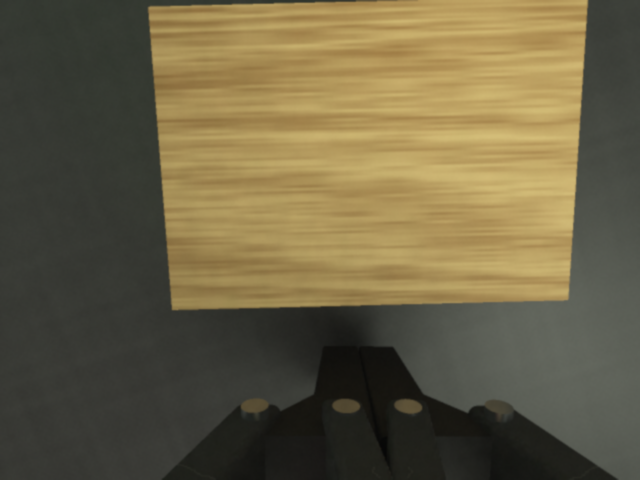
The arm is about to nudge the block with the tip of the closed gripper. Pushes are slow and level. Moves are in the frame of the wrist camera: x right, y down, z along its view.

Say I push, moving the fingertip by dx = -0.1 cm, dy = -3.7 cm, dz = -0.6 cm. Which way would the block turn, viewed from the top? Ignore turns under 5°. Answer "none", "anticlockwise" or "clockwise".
none
